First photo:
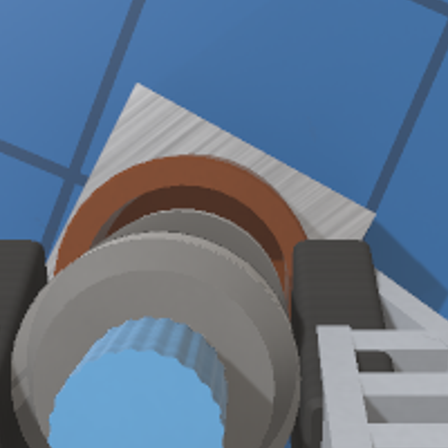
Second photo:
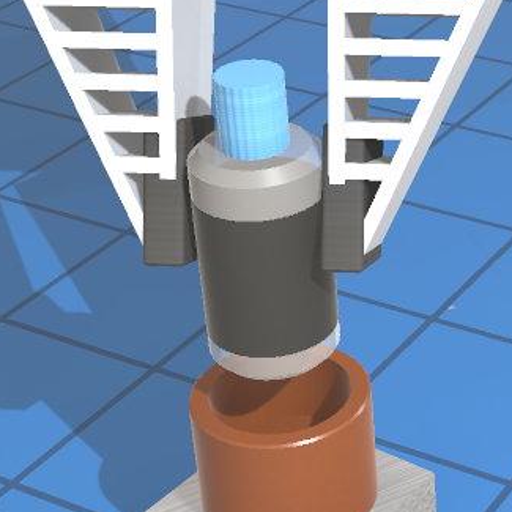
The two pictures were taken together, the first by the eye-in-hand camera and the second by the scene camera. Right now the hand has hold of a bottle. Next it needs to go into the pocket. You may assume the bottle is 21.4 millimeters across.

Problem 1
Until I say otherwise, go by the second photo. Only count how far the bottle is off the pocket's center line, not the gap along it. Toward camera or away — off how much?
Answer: 1 mm away from the camera.
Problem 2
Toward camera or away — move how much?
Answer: 1 mm toward the camera.
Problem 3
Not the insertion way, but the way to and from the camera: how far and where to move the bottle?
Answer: 1 mm closer to the camera
